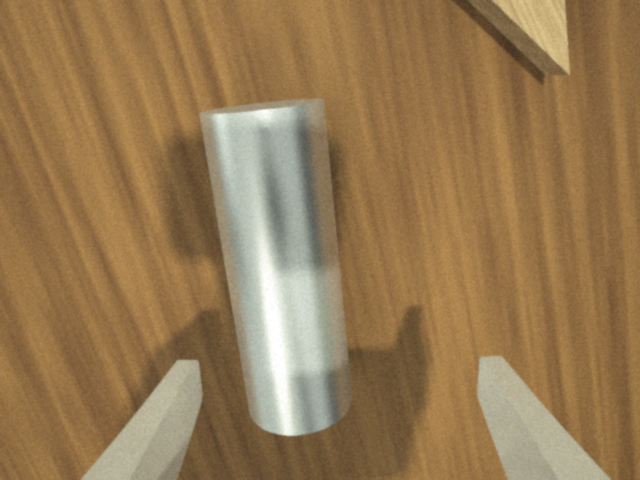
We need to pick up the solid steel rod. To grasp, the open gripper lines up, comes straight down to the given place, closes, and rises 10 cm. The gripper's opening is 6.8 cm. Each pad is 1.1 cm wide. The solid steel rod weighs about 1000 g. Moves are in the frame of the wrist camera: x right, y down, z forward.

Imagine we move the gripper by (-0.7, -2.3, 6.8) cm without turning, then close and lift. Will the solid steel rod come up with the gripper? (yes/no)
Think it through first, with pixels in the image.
Open fingertips: (223, 268) and (405, 265)
Their height above the table: 0.8 cm
Way in: clear.
The fingers overlap it by 3.1 cm from their tips.
Width at the pads: 3.9 cm
Once gripped, the pads press on it head-on.
Weight: about 1000 g
Center of mass: (283, 267), 0.5 cm horizontally from the middle of where it's gripped
The pads can hold that.
Answer: yes

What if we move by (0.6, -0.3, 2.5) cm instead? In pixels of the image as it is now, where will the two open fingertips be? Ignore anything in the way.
(239, 345) and (471, 342)

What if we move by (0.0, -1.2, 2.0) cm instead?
(216, 318) and (457, 314)

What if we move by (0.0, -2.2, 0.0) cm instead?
(200, 287) and (478, 283)

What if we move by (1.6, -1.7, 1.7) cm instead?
(271, 301) and (518, 297)

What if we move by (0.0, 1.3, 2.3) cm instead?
(218, 403) and (454, 400)
